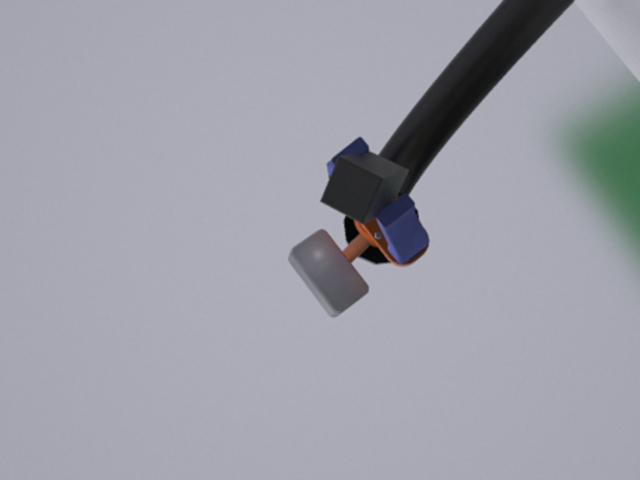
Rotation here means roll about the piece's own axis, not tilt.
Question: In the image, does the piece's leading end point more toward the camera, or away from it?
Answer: toward

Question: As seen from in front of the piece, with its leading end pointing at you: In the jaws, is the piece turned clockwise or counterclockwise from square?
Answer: counterclockwise
